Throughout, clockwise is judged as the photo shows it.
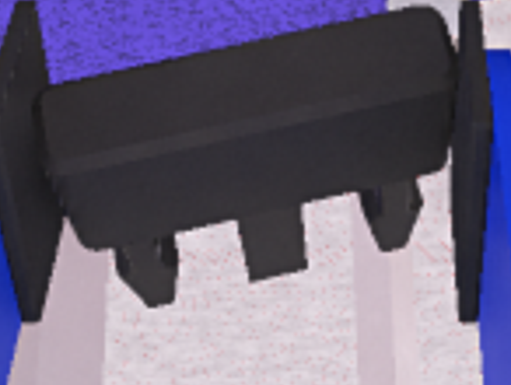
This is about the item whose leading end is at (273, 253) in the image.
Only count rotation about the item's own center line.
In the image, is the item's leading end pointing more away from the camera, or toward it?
Away

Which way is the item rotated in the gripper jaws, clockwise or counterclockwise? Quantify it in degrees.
Counterclockwise, 14 deg
